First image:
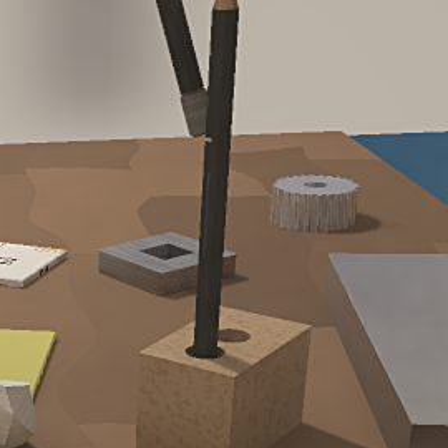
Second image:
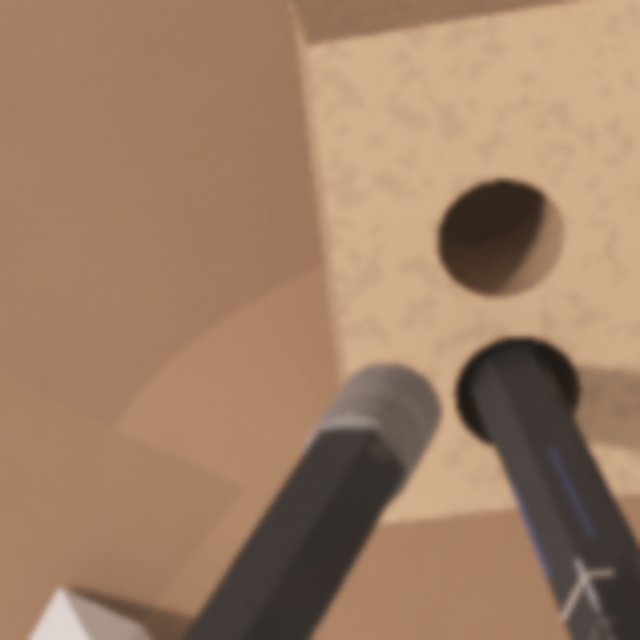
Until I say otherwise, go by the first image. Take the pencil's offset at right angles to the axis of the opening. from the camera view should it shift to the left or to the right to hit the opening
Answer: to the right

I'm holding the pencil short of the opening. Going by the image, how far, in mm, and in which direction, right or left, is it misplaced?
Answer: 11 mm, left

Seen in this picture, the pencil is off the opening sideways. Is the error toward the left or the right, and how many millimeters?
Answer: Toward the left, 11 mm

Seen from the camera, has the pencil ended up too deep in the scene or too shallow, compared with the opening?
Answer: Too deep

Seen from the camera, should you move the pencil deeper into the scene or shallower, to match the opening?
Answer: Shallower

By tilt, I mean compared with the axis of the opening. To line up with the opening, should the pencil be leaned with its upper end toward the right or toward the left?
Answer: Its upper end should be leaned toward the right.

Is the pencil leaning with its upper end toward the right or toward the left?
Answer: Its upper end is leaning toward the left.

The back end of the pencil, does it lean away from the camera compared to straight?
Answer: Yes

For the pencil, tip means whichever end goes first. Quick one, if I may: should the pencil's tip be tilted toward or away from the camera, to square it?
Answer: Away

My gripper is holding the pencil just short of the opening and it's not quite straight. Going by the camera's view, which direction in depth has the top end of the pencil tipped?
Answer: Away from the camera
